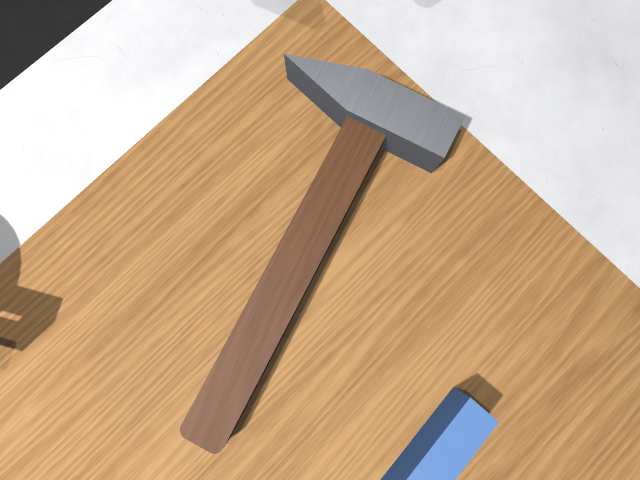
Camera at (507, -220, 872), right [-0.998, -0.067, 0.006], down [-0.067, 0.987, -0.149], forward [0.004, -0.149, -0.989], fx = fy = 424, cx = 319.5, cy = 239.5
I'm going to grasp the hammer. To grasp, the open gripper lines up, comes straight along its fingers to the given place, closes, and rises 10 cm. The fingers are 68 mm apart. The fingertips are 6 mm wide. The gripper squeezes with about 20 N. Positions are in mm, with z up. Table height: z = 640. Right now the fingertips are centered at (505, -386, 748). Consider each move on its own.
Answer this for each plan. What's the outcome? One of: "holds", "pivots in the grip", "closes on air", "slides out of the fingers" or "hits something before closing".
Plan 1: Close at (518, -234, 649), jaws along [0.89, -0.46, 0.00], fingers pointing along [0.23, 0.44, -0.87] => pivots in the grip
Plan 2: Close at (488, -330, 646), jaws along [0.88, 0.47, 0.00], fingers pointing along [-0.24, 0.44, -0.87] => holds
